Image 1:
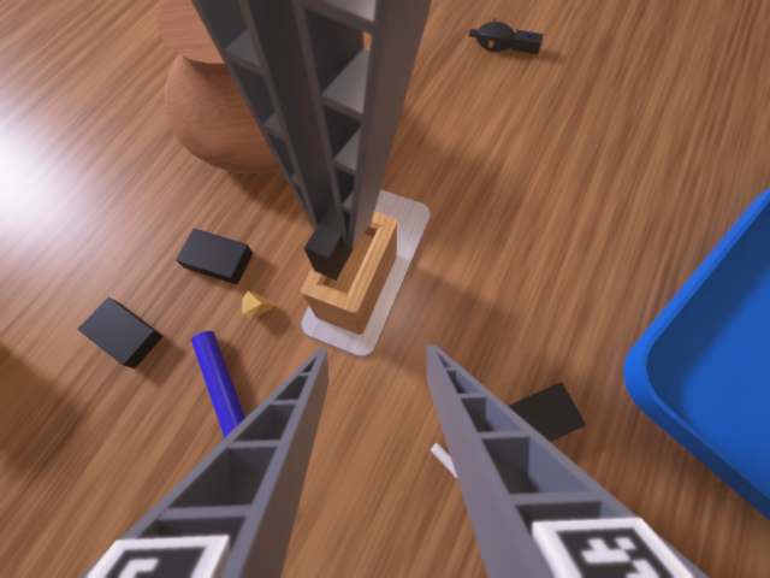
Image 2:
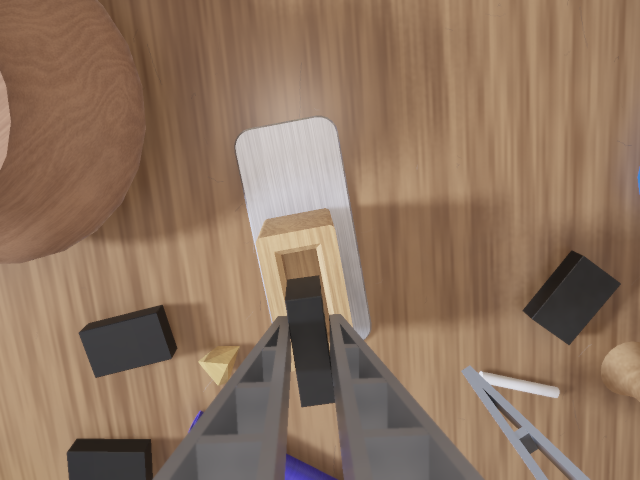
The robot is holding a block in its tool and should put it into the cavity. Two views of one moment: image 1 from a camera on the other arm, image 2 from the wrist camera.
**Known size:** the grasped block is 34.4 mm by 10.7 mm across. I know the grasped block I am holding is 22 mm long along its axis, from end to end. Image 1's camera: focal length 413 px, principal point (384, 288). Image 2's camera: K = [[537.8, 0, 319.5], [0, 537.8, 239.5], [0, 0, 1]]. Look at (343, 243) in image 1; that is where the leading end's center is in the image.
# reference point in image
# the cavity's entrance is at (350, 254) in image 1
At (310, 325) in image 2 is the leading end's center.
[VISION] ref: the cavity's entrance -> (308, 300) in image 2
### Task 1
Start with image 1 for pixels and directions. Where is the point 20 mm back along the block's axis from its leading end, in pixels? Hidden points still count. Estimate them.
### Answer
(337, 219)

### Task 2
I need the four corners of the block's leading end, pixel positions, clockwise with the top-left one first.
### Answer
(350, 208), (371, 216), (336, 281), (314, 271)

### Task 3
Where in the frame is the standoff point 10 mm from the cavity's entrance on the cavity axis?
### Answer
(348, 244)

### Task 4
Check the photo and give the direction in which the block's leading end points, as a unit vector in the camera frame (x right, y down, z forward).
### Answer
[0.02, 0.37, 0.93]

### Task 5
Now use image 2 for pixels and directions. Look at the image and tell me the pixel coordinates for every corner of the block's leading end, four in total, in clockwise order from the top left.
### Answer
(287, 279), (319, 274), (332, 370), (301, 374)

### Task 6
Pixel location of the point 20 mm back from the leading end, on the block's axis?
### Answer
(311, 350)

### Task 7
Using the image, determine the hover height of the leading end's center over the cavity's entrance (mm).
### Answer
17.0 mm

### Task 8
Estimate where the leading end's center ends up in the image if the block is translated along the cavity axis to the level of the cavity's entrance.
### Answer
(309, 308)

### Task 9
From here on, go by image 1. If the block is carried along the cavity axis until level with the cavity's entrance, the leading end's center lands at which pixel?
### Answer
(347, 260)

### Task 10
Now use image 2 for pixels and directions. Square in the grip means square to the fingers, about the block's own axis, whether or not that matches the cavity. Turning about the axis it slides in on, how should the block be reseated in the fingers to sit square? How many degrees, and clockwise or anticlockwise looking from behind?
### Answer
6 degrees clockwise

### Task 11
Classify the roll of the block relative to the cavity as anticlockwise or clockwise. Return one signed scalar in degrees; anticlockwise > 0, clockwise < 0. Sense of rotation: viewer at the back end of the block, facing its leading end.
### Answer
-3

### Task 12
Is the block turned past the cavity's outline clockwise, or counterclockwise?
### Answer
clockwise

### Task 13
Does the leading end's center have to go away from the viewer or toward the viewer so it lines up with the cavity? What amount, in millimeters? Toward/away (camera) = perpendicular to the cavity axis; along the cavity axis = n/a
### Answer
toward, 3.1 mm

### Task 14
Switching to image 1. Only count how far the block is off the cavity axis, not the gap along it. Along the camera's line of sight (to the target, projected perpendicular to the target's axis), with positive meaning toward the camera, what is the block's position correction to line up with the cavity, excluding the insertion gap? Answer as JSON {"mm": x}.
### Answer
{"mm": -2.5}

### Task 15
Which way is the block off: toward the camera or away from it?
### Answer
Toward the camera, 2.5 mm.
